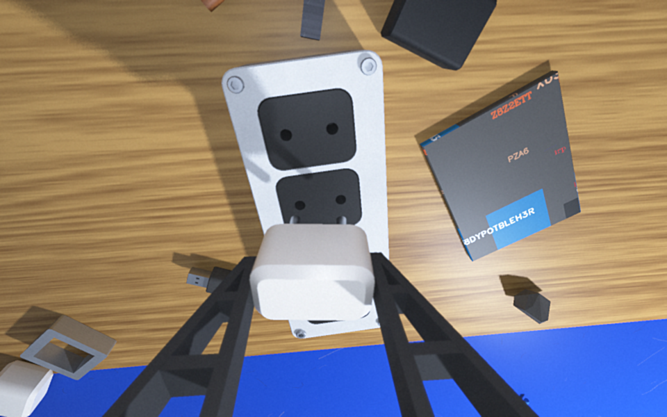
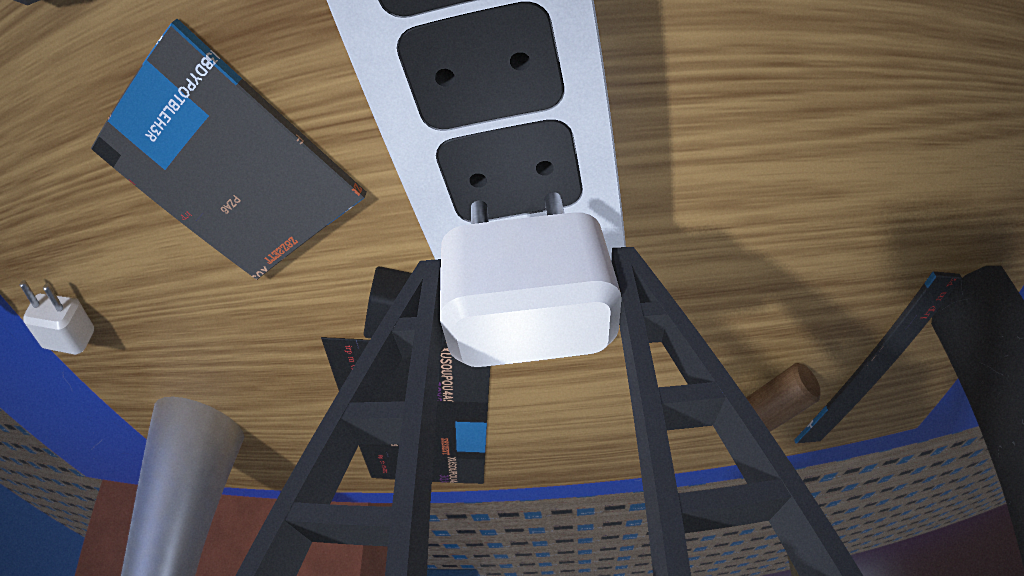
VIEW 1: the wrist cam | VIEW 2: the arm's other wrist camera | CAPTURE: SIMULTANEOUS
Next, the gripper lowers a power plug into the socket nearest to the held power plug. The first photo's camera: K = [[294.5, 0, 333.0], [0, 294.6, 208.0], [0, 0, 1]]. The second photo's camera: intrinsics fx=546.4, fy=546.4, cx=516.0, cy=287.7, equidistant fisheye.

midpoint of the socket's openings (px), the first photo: [320, 202]
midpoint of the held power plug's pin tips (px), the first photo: [318, 219]
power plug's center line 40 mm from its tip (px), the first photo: [312, 289]
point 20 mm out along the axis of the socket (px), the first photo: [322, 225]
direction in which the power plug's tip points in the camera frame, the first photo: [0.00, -0.50, 0.87]
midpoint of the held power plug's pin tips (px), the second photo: [515, 201]
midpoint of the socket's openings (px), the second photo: [511, 174]
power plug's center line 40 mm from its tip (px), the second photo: [531, 319]
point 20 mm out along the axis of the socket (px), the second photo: [511, 220]
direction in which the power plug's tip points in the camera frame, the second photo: [-0.08, -0.71, 0.69]
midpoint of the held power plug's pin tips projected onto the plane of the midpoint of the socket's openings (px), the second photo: [515, 171]
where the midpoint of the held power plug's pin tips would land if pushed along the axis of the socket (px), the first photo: [317, 204]

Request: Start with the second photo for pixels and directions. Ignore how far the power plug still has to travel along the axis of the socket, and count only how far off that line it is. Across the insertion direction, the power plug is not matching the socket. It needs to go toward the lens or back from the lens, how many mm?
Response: Back from the lens, 0.9 mm.

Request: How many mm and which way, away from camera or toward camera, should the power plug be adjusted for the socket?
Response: 0.9 mm away from the camera.

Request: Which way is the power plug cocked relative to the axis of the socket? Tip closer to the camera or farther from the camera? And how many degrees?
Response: farther, 1 deg

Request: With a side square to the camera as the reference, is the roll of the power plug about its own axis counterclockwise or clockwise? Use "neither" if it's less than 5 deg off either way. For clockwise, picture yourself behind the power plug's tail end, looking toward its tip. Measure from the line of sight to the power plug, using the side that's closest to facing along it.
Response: neither

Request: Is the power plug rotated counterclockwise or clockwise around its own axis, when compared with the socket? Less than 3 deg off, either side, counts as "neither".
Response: clockwise

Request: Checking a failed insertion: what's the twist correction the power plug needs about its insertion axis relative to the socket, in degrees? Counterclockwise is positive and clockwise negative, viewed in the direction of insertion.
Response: 8°

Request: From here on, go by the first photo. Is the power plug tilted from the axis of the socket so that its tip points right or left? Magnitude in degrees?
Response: right, 4 deg

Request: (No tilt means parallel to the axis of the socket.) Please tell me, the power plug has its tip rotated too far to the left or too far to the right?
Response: Too far to the right.
